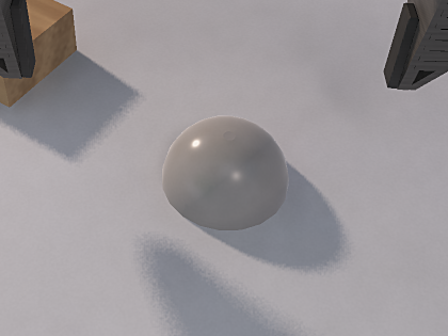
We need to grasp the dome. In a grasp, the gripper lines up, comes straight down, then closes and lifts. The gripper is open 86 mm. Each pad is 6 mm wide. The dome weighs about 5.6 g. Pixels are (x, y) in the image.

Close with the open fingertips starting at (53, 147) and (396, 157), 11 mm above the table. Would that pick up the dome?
No
